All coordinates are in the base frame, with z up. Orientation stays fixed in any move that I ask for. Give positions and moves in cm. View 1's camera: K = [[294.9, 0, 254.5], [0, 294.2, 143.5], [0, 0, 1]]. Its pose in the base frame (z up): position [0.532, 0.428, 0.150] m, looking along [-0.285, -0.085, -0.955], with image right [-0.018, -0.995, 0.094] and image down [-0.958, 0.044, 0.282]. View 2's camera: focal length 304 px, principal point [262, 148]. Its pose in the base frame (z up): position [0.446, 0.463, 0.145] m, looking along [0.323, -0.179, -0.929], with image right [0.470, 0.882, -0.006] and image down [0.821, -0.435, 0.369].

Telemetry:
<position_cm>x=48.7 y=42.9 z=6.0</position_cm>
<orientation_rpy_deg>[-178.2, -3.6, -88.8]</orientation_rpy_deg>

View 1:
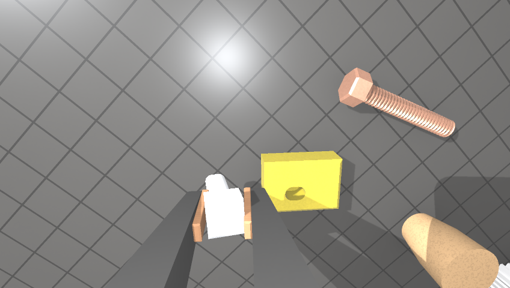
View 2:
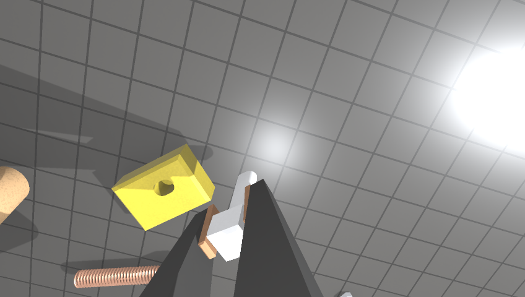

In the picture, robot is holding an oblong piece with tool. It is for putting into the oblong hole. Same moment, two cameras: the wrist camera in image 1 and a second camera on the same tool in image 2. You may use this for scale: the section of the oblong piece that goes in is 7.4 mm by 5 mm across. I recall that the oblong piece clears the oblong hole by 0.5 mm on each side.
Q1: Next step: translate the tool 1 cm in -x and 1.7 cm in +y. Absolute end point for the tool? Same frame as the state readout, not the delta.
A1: x=47.7 y=44.6 z=6.0
